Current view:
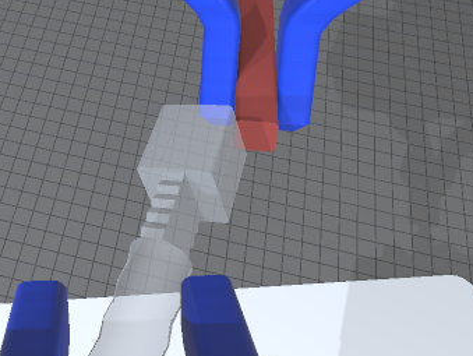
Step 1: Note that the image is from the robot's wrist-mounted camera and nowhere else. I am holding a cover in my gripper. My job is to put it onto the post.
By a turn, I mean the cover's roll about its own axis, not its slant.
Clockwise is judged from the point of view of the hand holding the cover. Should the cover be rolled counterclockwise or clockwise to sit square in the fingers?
Clockwise

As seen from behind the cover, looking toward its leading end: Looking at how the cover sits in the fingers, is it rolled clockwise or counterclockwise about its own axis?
Counterclockwise
